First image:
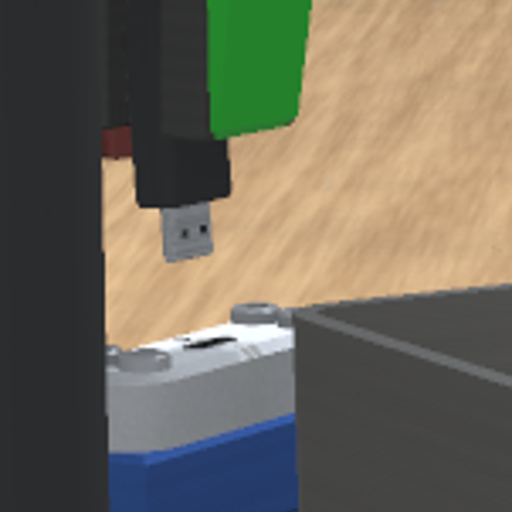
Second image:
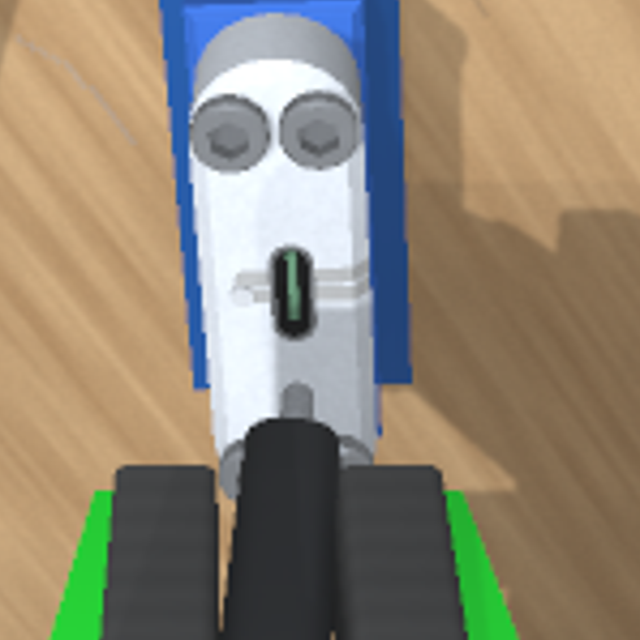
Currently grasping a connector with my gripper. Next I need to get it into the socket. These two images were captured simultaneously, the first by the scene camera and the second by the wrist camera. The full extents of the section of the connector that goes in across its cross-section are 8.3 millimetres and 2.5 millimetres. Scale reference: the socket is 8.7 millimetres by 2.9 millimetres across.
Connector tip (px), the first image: [188, 257]
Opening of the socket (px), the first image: [209, 343]
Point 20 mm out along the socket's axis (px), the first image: [204, 185]
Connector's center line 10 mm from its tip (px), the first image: [182, 178]
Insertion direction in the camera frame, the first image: [0.05, 0.99, 0.09]
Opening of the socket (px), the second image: [292, 293]
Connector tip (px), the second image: [297, 423]
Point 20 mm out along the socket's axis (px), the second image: [290, 454]
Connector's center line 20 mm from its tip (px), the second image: [280, 615]
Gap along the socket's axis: 11 mm
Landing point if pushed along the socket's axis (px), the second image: [298, 334]
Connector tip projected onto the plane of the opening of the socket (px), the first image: [192, 348]
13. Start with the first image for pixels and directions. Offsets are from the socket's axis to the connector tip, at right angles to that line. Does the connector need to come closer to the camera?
No.
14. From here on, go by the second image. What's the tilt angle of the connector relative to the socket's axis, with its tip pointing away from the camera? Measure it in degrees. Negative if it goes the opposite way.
0
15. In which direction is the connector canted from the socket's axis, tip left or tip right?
Right
